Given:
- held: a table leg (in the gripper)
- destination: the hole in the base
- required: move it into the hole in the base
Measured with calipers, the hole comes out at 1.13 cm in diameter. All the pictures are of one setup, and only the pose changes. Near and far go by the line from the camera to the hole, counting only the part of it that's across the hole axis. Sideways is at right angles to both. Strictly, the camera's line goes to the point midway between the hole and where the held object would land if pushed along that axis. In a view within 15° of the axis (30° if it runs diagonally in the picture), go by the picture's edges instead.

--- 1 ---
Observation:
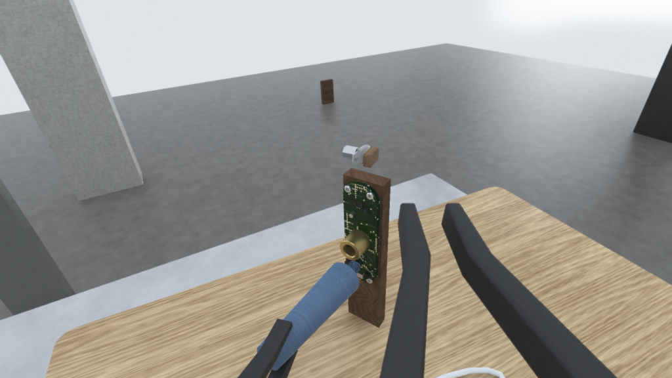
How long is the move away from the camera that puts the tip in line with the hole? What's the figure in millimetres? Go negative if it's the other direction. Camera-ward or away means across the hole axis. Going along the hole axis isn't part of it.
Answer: -8

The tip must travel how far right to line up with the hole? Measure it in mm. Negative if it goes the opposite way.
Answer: -11
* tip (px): [355, 265]
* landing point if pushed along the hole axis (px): [355, 265]

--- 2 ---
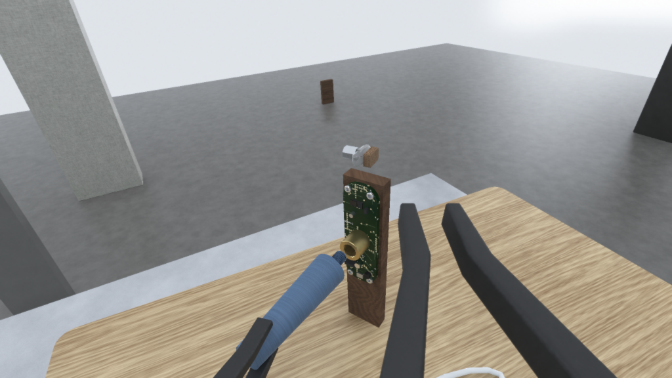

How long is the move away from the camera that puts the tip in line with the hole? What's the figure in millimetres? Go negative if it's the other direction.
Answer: -1

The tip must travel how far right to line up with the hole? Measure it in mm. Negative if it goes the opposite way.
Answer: 2
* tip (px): [341, 255]
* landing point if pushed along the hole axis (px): [346, 249]

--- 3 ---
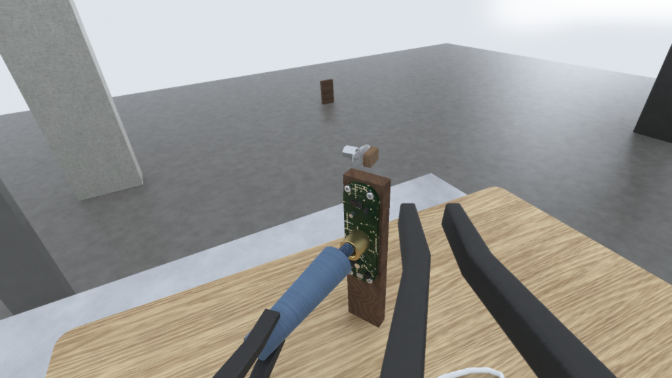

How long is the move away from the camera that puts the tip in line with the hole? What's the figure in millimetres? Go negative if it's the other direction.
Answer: 5
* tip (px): [348, 247]
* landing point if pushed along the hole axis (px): [350, 246]

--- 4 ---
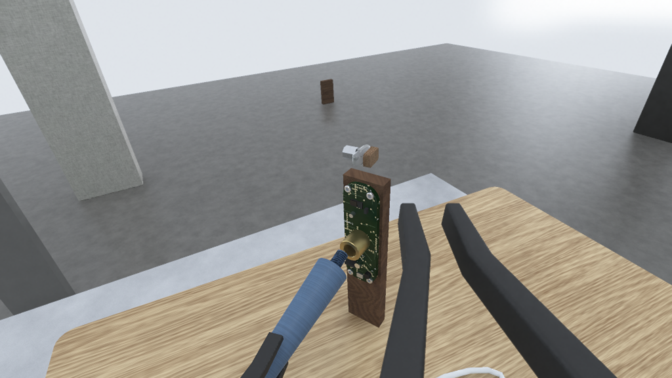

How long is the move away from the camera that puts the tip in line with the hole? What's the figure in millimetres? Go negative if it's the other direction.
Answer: -2

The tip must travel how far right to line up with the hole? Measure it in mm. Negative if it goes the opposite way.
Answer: 2
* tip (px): [342, 253]
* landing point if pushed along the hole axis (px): [345, 250]

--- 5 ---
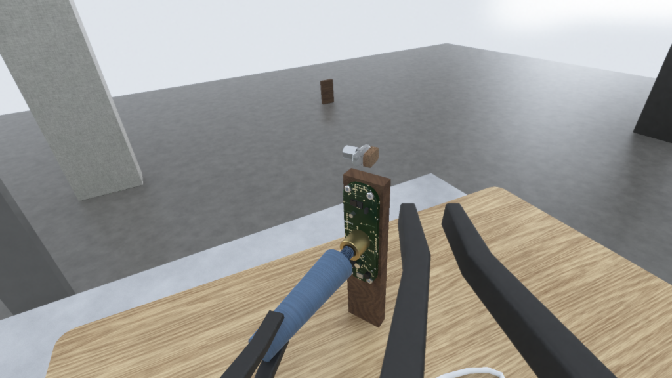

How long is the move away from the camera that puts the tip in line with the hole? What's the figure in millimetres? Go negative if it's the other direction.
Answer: 0

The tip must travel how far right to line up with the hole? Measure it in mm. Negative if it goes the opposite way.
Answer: 0
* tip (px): [349, 251]
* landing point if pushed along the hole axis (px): [349, 251]

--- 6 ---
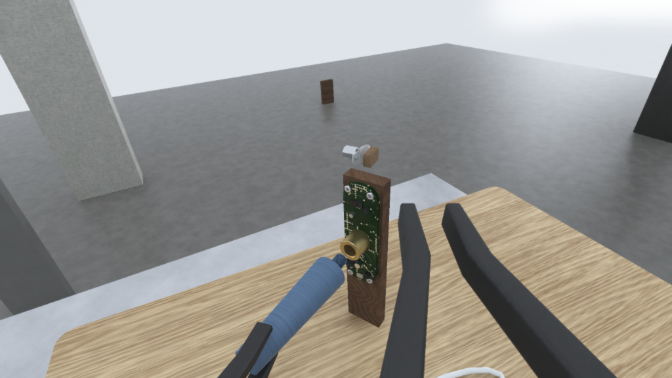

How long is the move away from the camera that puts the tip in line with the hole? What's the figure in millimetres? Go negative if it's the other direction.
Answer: 0

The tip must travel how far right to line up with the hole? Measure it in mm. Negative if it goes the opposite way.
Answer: 0
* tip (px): [341, 258]
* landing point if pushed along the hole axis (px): [348, 250]

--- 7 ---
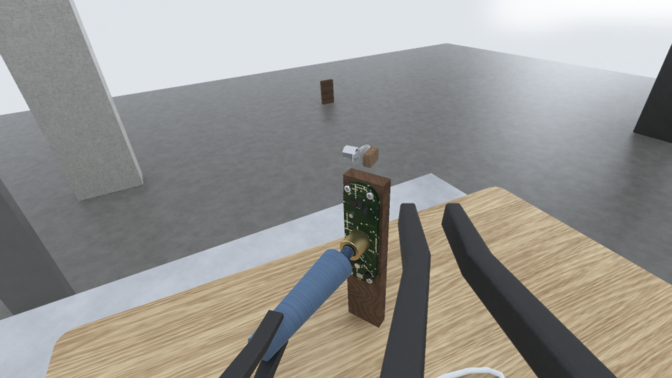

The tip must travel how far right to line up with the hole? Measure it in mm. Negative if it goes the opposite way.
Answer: 0
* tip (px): [348, 250]
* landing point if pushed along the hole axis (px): [349, 250]

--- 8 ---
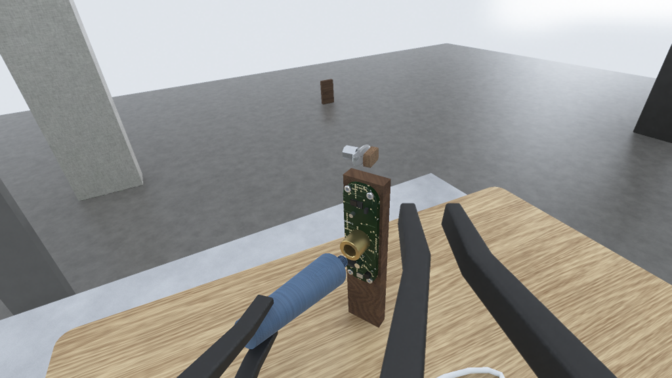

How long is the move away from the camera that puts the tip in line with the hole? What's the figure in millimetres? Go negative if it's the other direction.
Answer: -3
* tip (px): [342, 261]
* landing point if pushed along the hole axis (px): [348, 254]
